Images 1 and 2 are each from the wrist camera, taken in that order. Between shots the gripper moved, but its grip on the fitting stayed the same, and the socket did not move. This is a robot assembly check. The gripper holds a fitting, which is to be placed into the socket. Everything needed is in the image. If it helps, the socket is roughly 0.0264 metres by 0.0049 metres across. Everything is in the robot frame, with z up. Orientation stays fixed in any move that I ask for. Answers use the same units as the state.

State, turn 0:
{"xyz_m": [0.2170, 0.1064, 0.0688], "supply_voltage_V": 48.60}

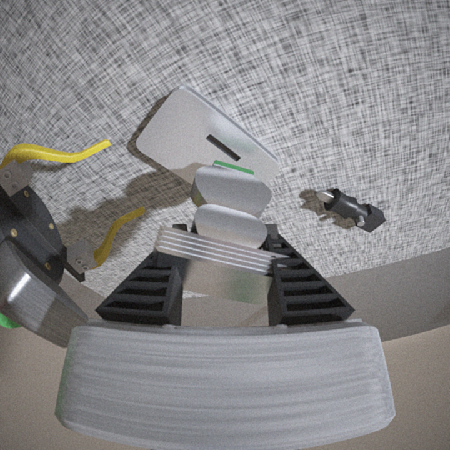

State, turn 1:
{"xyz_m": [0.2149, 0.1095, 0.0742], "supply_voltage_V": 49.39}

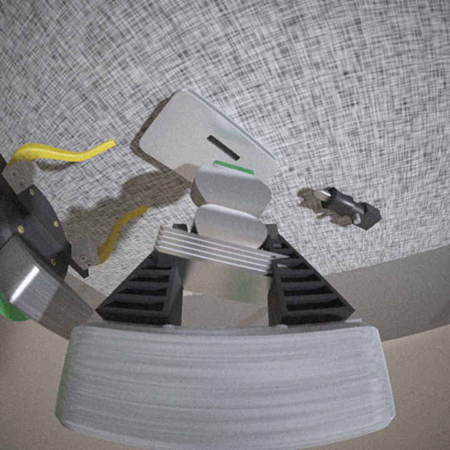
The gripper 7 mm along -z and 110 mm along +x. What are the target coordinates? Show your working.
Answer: Now at [0.2149, 0.1095, 0.0742]
Move by [0.1100, 0.0000, -0.0070]
x: 0.2149 + 0.1100 = 0.3249
y: 0.1095 + 0.0000 = 0.1095
z: 0.0742 - 0.0070 = 0.0672
So: [0.3249, 0.1095, 0.0672]

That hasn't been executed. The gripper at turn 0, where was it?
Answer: [0.2170, 0.1064, 0.0688]

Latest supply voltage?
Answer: 49.39 V
